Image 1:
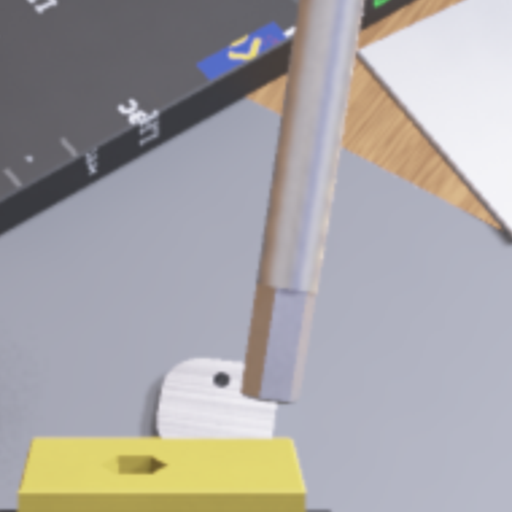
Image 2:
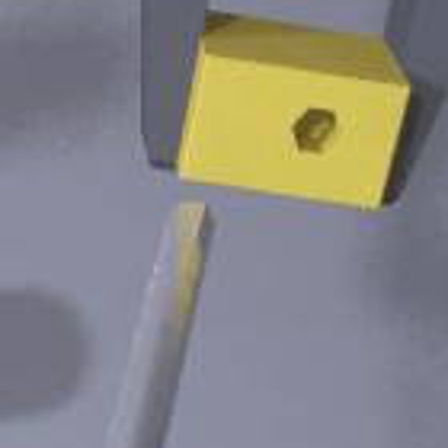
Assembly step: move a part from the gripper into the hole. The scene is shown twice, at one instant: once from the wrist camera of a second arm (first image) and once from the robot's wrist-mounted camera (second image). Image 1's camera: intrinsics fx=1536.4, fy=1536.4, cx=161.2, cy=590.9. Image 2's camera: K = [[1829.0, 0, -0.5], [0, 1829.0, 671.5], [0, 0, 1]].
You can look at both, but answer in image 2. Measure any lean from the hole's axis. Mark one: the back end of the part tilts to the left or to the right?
left
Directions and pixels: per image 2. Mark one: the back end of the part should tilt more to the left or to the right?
right
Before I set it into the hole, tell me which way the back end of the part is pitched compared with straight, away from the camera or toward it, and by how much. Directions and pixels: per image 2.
Away from the camera by 4.4°
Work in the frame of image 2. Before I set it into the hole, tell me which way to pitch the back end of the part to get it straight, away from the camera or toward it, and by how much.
Toward the camera by 4.4°
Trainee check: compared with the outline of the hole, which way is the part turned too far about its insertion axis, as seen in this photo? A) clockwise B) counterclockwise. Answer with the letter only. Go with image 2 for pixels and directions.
B
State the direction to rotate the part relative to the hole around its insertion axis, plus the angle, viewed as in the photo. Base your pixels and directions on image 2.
clockwise, 6.1°
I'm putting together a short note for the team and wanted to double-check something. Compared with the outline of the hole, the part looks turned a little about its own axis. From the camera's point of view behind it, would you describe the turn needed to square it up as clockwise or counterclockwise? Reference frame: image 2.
Clockwise
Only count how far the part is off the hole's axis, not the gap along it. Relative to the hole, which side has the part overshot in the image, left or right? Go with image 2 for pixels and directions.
Left
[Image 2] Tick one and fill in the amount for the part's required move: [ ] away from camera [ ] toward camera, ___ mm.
Toward camera, 4.8 mm
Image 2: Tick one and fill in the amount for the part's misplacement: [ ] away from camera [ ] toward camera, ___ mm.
Away from camera, 4.8 mm
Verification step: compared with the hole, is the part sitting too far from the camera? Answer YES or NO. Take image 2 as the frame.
YES
